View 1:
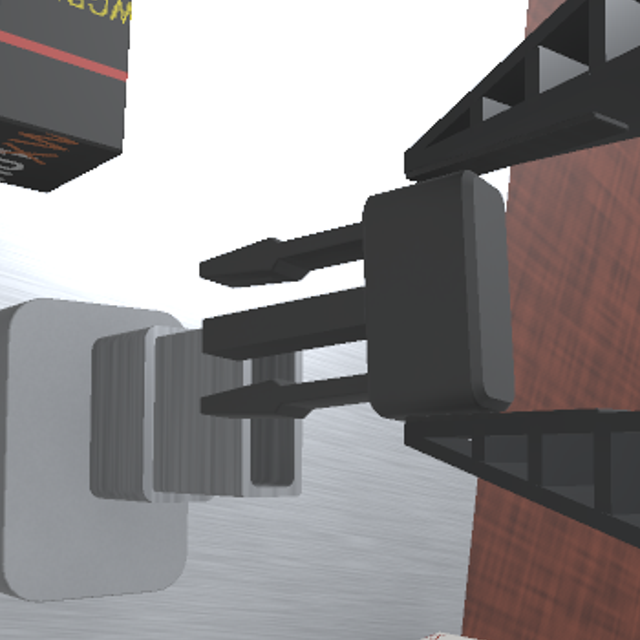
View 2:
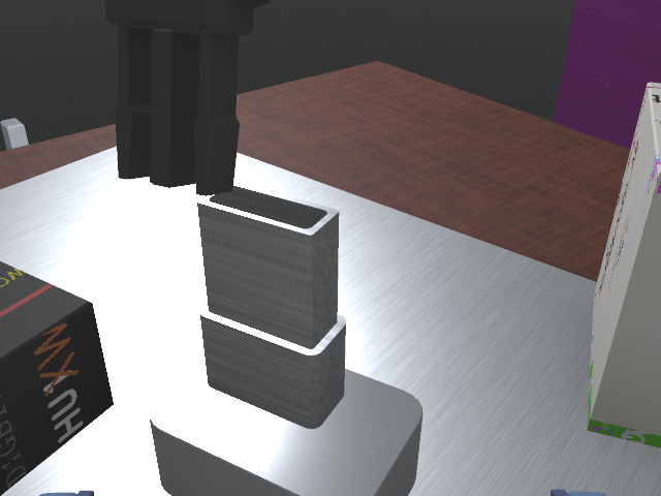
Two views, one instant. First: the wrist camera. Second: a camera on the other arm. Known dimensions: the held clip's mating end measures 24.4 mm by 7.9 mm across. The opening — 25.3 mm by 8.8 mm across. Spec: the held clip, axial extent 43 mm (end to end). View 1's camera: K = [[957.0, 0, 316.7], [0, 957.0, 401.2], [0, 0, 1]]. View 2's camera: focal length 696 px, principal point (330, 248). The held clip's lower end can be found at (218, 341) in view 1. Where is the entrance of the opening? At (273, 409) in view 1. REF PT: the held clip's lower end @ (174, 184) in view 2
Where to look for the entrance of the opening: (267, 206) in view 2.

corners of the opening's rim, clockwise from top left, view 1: (251, 329), (295, 334), (294, 486), (250, 487)
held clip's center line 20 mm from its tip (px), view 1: (333, 319)
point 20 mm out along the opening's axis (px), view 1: (353, 404)
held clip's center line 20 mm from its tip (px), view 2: (176, 75)
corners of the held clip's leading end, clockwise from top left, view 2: (117, 177), (147, 173), (233, 191), (205, 196)
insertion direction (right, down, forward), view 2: [-0.01, 0.85, 0.52]
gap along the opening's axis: 1.04 cm
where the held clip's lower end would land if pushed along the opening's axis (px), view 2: (180, 231)
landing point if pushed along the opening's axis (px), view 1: (181, 347)
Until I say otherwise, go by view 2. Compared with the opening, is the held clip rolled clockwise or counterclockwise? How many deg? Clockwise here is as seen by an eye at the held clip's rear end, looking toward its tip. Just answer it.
3 deg clockwise
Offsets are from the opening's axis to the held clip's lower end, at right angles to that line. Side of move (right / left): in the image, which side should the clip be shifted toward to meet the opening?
Right
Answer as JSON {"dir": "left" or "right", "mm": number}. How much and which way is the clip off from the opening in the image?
{"dir": "left", "mm": 17.7}
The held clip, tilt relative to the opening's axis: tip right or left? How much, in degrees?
7 deg left
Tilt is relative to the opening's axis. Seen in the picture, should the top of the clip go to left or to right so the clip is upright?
left
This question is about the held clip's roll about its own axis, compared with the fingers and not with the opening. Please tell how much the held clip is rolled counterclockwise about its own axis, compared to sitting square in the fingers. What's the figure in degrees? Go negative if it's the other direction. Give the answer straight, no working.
-3
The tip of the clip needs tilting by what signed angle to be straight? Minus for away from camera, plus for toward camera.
-16°
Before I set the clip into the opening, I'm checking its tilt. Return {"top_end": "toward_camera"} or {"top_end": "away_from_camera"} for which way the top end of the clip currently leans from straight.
{"top_end": "away_from_camera"}
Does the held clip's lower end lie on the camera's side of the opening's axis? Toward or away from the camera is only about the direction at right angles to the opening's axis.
yes
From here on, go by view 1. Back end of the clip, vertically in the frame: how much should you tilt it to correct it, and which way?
2°, down
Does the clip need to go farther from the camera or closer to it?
Farther from the camera, by 15.9 mm.
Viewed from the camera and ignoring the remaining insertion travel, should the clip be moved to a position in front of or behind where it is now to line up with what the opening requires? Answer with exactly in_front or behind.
behind
